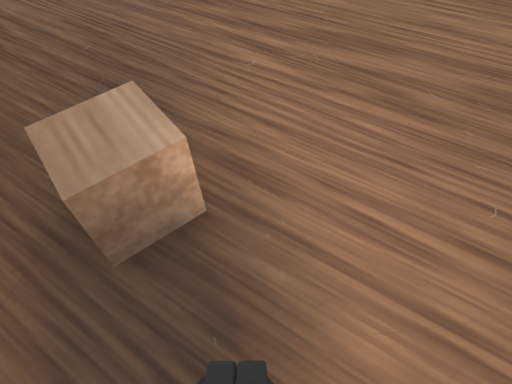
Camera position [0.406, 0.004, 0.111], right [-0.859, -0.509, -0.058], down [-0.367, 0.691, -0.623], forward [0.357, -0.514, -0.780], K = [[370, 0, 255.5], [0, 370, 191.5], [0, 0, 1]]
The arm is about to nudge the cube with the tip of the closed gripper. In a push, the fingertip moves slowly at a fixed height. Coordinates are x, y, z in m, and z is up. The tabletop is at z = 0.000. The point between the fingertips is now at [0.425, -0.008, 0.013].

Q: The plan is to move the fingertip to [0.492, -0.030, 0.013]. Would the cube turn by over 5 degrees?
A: Yes
